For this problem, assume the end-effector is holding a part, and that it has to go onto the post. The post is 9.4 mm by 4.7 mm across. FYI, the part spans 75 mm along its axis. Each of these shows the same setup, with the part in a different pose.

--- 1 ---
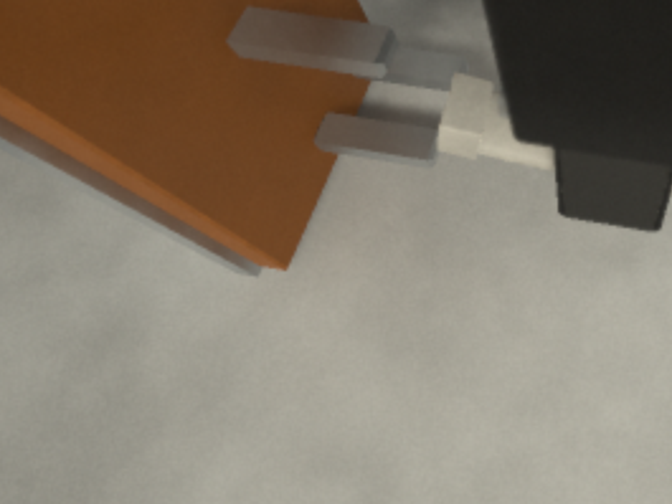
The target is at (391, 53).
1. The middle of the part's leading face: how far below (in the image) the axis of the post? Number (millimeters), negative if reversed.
10.1
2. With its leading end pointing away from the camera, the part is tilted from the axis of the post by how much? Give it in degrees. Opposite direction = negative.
-15.1

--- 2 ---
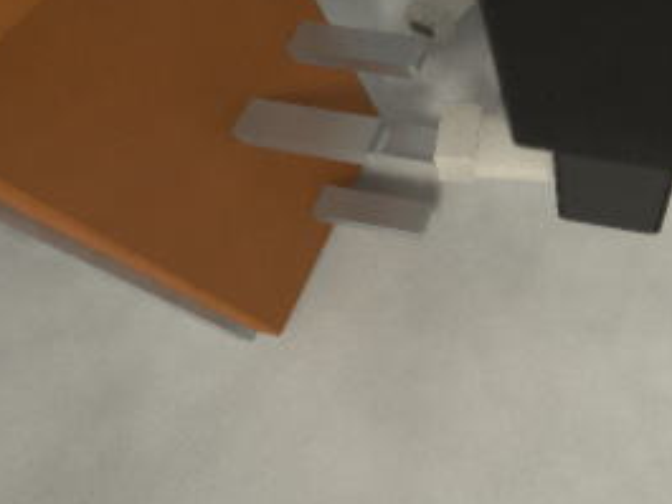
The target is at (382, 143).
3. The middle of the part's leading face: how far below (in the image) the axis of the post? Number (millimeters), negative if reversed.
-2.5
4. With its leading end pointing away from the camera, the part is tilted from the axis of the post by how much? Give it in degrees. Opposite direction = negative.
-13.5

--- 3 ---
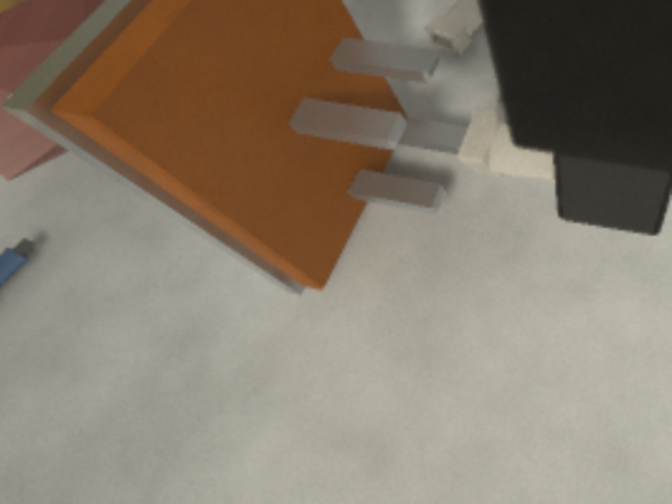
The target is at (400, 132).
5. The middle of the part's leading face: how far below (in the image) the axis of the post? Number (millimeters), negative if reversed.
-1.1
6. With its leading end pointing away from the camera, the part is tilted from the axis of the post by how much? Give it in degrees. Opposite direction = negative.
18.1

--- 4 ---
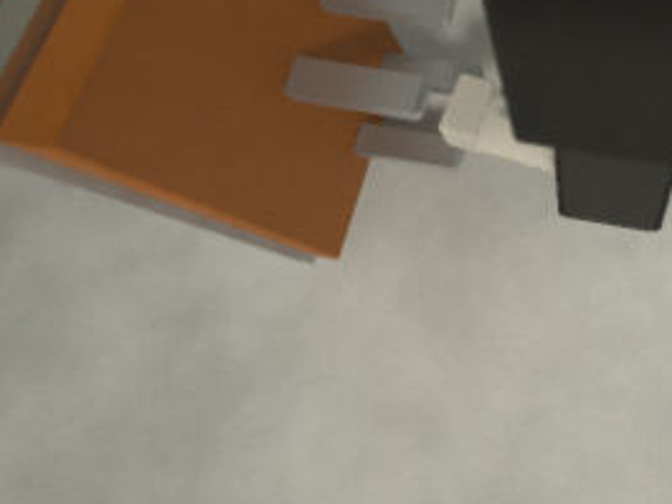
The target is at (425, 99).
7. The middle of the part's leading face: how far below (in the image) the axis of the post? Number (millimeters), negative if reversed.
1.1
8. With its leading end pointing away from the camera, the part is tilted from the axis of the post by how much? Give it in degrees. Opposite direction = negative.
2.1

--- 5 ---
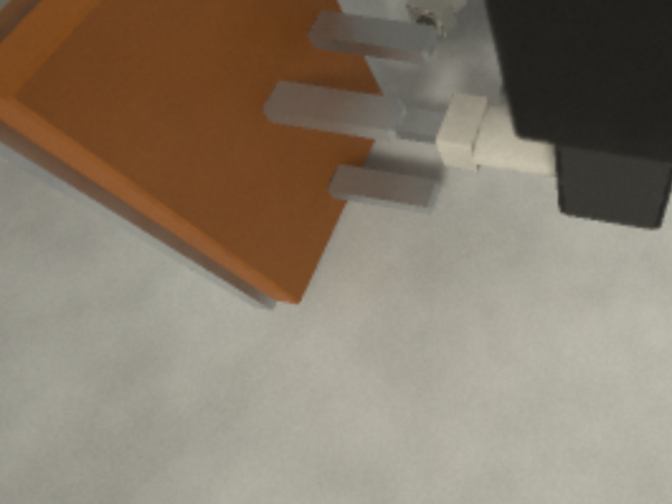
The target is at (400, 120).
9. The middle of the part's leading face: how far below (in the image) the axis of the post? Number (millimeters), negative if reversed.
0.0
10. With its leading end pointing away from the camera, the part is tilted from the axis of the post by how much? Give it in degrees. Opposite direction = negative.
0.0

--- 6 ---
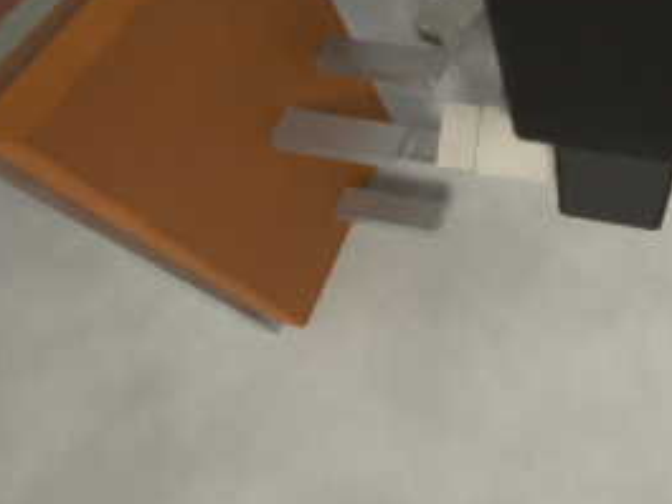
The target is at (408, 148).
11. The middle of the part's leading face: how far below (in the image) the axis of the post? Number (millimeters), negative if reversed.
-4.5
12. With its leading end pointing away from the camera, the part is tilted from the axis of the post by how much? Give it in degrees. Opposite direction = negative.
-1.5

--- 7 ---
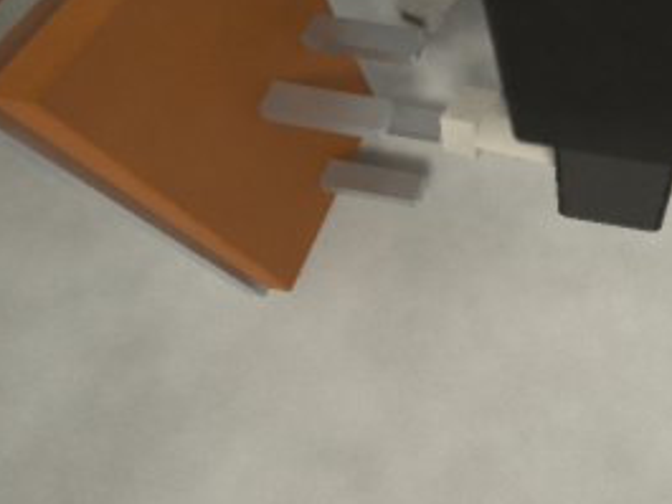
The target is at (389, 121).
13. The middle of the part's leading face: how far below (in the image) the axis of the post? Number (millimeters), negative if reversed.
-3.6
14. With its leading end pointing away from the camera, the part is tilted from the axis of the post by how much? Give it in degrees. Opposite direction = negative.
5.0

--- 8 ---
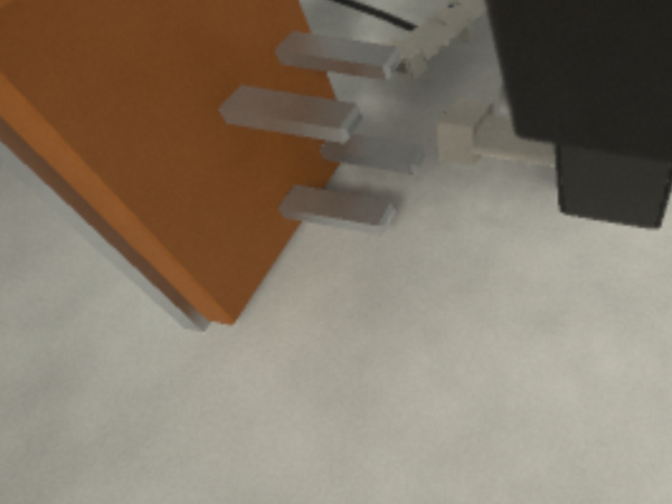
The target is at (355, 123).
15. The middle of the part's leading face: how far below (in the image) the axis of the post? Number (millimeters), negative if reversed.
-2.6
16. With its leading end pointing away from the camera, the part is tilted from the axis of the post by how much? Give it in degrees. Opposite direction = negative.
0.0
